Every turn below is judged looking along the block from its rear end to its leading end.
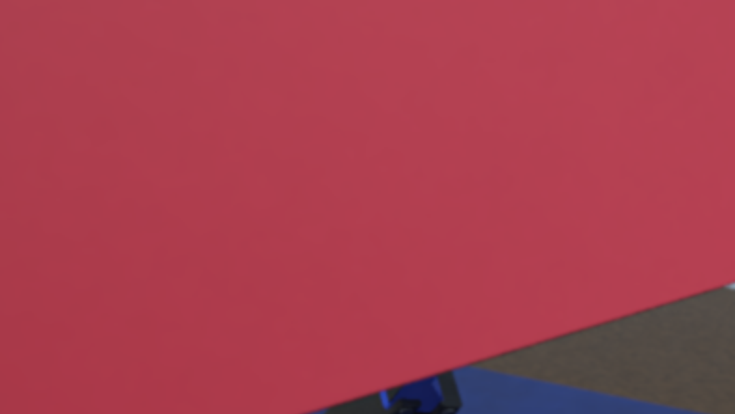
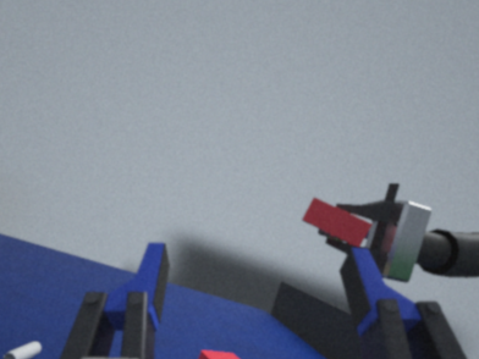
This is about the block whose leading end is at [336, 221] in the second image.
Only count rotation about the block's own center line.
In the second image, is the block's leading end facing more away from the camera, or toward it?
toward

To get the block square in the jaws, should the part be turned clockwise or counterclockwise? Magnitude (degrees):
clockwise, 12°

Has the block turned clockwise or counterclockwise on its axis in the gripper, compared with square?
counterclockwise

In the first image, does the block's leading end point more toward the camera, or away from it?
away
